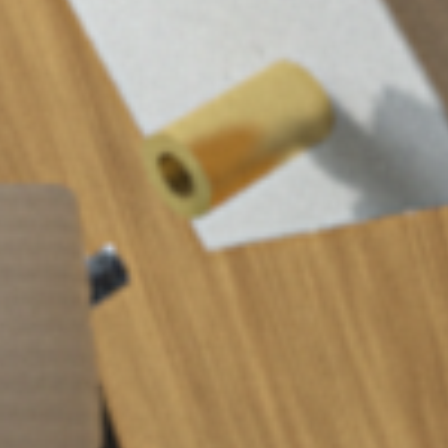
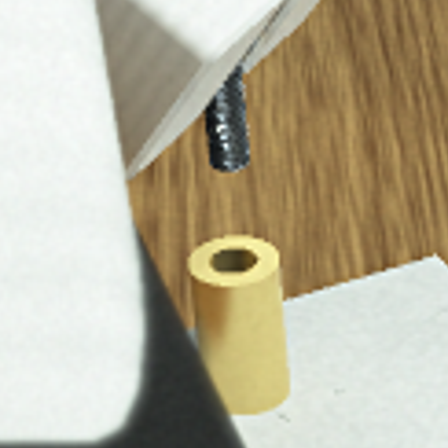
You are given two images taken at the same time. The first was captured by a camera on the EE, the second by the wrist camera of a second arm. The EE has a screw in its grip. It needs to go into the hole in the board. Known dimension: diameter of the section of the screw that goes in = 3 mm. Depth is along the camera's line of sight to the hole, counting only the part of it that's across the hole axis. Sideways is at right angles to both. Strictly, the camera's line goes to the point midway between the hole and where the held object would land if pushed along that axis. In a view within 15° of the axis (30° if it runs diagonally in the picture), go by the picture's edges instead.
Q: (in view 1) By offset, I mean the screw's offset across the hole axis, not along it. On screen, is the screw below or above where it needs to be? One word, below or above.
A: below
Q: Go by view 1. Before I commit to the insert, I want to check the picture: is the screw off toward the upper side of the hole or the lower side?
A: It's off toward the lower side in the picture.
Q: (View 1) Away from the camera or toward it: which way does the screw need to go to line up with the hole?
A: toward
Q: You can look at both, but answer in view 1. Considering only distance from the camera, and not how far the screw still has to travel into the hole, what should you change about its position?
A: Move it closer to the camera
